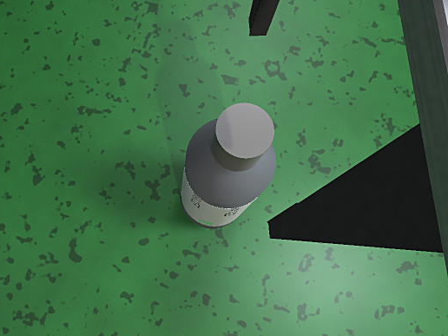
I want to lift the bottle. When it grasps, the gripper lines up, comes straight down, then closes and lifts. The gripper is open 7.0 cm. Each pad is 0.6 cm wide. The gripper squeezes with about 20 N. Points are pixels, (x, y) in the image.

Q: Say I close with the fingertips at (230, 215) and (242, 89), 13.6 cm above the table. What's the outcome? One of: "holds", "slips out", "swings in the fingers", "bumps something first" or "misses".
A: holds
